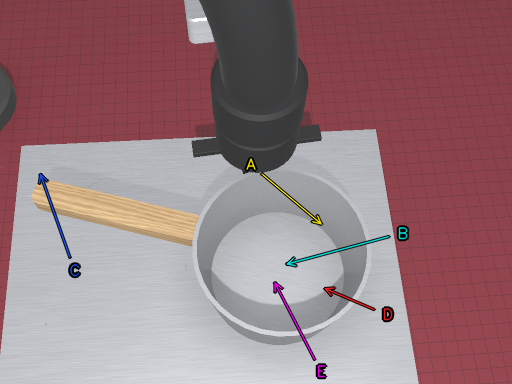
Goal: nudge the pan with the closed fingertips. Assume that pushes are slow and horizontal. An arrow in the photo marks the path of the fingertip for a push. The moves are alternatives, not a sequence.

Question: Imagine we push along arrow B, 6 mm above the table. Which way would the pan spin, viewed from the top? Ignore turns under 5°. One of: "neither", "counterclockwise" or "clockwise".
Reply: neither

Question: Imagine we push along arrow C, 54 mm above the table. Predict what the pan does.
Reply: It slides, and turns clockwise by about 10° (seen from above).

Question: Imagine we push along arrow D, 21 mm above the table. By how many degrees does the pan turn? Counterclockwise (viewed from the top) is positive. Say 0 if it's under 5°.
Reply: 0
